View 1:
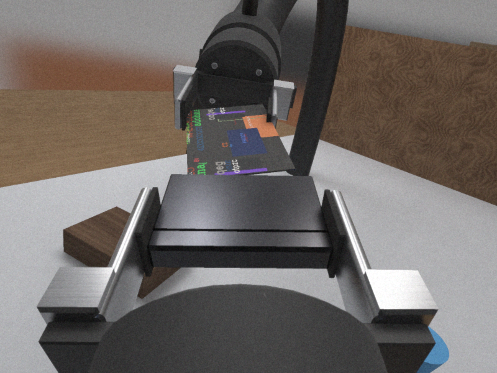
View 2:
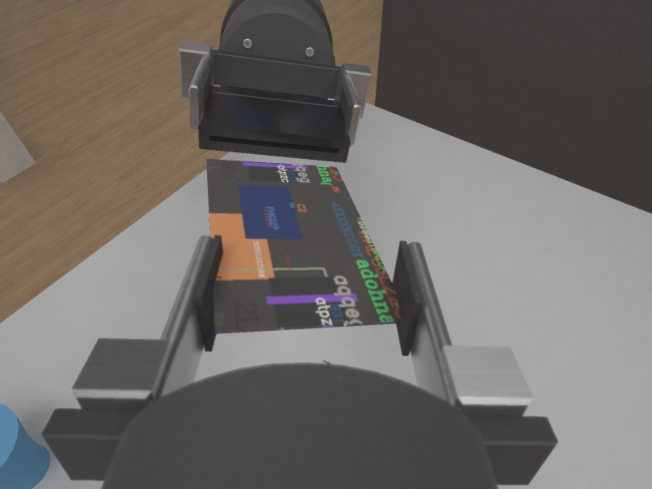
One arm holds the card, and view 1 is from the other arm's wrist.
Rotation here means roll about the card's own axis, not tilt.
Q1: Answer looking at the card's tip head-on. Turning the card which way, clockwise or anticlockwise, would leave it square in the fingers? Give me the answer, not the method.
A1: clockwise
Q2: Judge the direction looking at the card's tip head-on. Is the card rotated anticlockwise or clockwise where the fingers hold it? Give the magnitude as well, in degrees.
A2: anticlockwise, 9 degrees
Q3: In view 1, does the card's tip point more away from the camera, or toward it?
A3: toward
